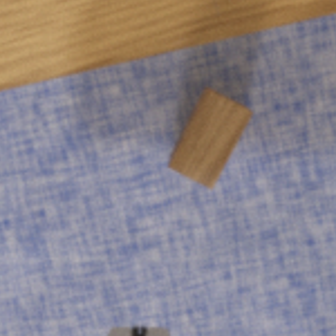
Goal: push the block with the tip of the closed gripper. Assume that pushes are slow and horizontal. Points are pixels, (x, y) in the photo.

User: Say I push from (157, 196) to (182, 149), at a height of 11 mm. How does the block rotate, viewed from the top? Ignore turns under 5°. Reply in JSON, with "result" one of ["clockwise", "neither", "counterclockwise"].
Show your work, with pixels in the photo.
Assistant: In the photo, it goes mostly up.
The center of mass is at (208, 135).
The push's line passes left of the center of mass.
Pushing up, left of the center of mass, turns it clockwise.
Answer: {"result": "clockwise"}
